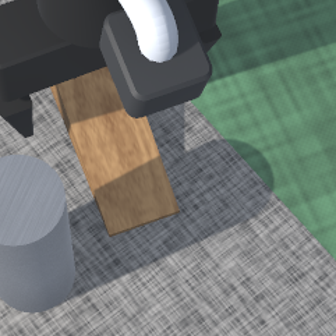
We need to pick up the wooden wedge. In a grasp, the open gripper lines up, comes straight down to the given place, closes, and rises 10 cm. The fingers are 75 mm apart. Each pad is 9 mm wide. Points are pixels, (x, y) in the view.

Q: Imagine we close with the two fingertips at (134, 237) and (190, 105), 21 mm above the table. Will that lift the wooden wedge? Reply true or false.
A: false
